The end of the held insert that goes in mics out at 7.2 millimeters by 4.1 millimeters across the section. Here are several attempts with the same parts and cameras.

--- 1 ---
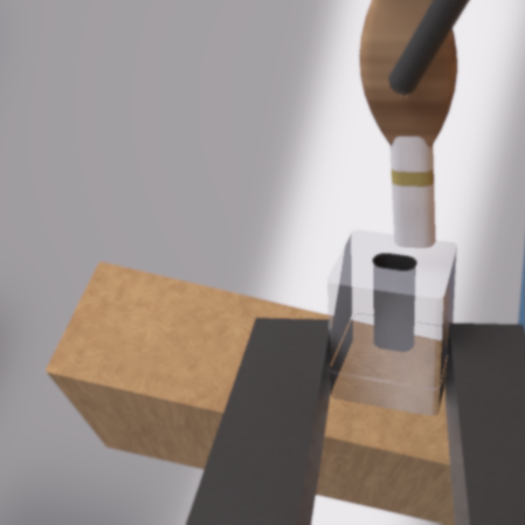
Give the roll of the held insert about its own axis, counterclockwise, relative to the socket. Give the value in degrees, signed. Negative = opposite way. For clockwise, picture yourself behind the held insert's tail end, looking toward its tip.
3.2
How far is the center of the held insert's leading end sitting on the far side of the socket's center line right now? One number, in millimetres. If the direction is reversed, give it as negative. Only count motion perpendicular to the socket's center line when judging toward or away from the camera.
-0.7
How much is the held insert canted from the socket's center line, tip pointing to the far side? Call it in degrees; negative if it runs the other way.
-3.4
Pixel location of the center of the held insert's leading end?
(415, 242)
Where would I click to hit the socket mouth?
(394, 261)

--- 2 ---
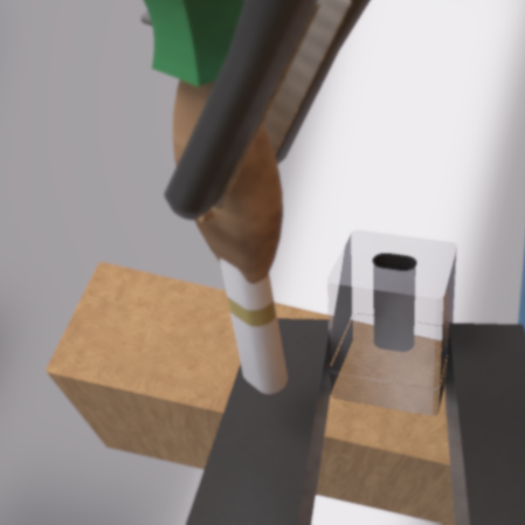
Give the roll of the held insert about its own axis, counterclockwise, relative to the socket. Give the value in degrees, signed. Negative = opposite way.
-30.4
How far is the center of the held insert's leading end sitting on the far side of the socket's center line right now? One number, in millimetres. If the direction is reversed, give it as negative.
-25.9
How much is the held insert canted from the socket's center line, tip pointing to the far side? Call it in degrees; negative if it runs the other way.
0.3
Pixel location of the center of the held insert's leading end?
(265, 377)
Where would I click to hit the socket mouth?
(394, 261)

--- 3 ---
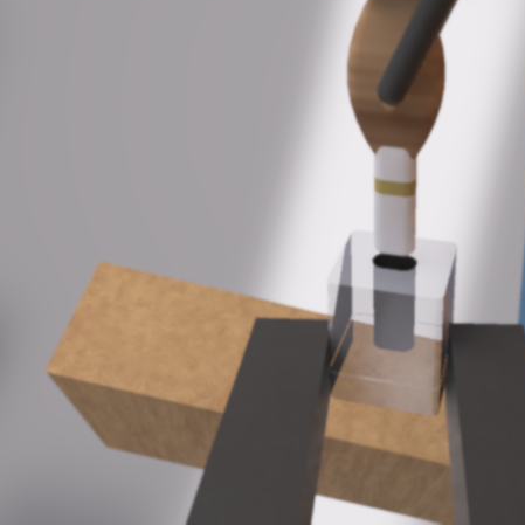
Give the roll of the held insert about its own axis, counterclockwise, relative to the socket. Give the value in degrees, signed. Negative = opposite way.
0.0
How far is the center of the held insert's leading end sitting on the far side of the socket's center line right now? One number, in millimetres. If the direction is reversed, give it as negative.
0.0
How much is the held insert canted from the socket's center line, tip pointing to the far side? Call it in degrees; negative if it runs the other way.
0.0
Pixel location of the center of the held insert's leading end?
(394, 247)
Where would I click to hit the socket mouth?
(394, 261)

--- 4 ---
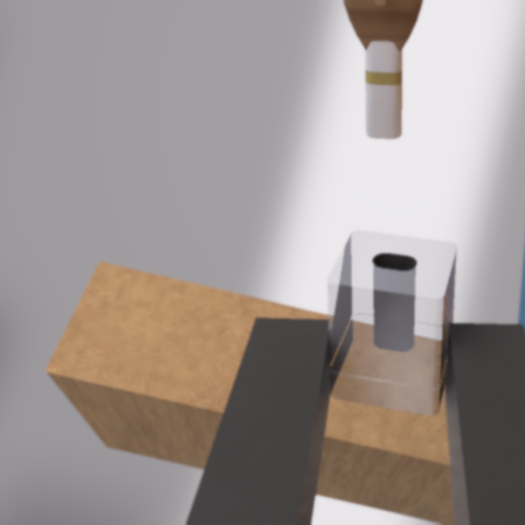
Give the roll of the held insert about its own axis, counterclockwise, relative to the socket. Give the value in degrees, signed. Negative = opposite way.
7.3
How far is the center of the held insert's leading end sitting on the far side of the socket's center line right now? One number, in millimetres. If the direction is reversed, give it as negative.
24.2
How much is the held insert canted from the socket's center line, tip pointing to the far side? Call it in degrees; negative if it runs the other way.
1.4
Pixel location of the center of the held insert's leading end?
(384, 134)
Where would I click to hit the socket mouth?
(394, 261)

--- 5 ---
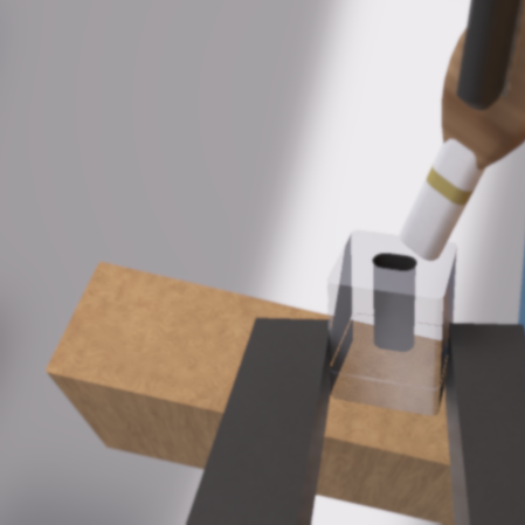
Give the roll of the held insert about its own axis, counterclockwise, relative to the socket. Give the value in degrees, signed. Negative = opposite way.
-23.0
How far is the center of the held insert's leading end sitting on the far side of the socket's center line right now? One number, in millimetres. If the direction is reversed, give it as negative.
-11.3
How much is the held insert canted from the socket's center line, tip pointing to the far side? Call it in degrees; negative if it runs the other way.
6.9
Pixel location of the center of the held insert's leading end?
(419, 245)
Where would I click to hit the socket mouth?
(394, 261)

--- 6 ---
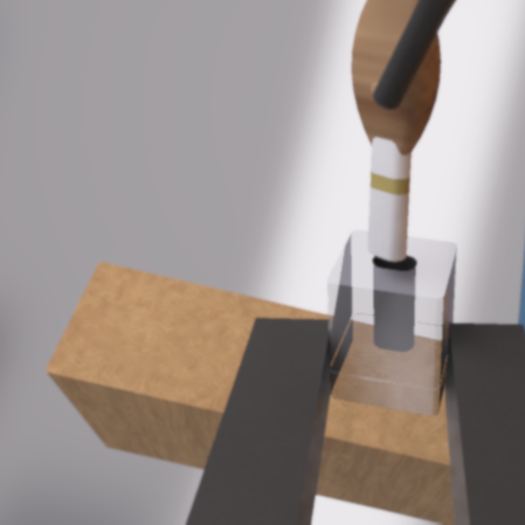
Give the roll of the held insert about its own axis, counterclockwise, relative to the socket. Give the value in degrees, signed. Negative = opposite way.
-25.5
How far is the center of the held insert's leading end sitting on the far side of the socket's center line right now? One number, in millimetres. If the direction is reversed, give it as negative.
-3.6
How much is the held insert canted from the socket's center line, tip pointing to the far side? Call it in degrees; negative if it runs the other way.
-9.9
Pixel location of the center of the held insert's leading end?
(386, 253)
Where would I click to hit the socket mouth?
(394, 261)

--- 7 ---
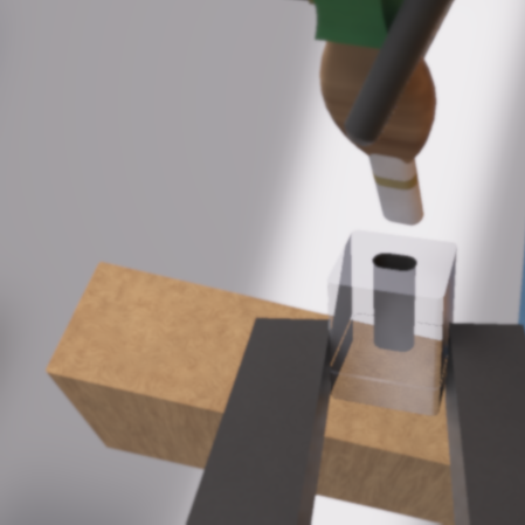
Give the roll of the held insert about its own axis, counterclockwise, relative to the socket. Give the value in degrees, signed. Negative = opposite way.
-4.7
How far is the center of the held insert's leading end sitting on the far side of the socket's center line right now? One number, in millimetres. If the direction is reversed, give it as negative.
-0.3
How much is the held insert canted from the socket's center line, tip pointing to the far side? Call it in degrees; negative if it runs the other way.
28.7
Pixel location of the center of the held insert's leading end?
(403, 214)
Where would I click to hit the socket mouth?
(394, 261)

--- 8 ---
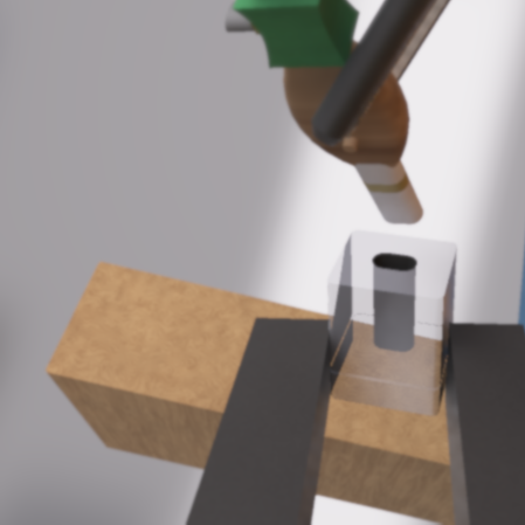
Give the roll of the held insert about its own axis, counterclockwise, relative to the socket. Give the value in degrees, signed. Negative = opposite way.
0.0
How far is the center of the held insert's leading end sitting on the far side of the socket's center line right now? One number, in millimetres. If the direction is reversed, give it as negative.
-0.2
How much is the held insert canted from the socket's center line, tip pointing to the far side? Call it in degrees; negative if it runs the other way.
31.5
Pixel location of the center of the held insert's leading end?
(403, 214)
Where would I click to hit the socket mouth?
(394, 261)
